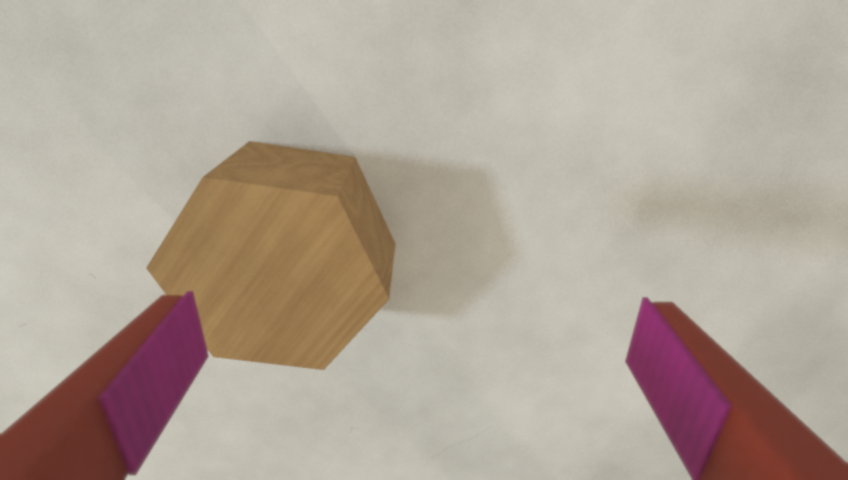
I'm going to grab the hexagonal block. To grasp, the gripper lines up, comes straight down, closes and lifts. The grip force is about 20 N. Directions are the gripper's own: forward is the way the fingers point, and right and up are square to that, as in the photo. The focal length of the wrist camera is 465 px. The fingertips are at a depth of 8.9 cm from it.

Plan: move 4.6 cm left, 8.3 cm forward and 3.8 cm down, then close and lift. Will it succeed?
Yes
